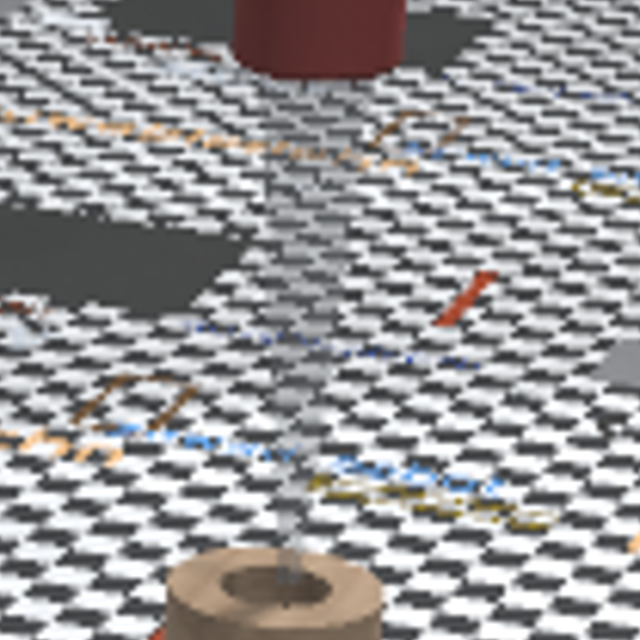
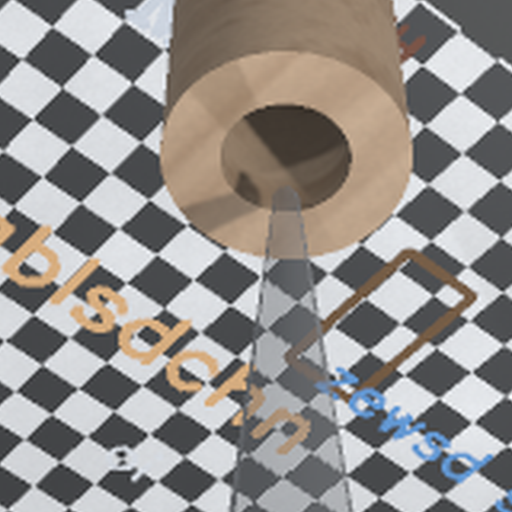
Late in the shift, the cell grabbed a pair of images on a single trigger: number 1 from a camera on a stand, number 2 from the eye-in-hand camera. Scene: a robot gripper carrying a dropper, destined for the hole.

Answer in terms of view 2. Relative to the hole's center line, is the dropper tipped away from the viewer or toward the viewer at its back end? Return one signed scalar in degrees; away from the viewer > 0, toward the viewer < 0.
-3
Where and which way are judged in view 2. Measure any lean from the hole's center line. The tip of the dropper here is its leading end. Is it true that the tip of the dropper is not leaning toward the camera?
Yes
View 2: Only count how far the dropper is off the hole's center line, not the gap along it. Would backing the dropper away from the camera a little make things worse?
Yes
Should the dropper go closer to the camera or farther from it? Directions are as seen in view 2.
Closer
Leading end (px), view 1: (288, 580)
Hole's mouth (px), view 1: (275, 586)
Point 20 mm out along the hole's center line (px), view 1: (290, 404)
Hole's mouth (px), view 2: (285, 158)
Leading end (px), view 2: (286, 196)
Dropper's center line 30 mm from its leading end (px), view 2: (289, 423)
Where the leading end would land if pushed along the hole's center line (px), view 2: (285, 184)
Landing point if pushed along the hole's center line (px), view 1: (287, 596)
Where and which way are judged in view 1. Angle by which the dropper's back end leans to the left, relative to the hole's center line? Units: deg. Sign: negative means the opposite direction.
1
